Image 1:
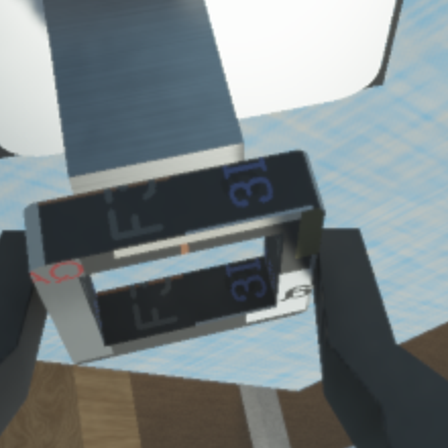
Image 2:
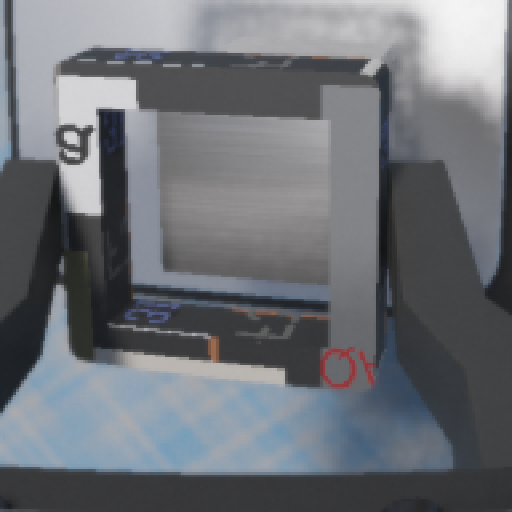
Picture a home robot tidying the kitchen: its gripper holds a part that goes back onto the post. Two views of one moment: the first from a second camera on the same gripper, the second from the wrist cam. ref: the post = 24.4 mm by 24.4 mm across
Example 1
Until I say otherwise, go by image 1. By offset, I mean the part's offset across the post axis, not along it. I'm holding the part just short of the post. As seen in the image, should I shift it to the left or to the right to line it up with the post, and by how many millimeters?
To the left, 0.7 mm
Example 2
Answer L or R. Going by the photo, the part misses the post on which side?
R
